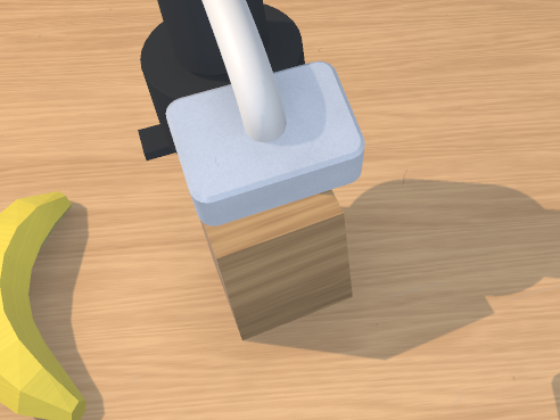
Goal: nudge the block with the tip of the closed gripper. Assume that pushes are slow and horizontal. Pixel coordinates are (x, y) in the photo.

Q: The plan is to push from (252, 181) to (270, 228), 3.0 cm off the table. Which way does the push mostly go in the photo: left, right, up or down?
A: down

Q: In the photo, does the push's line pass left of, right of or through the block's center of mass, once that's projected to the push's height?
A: Through it

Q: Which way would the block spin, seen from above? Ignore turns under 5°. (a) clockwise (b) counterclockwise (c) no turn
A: c
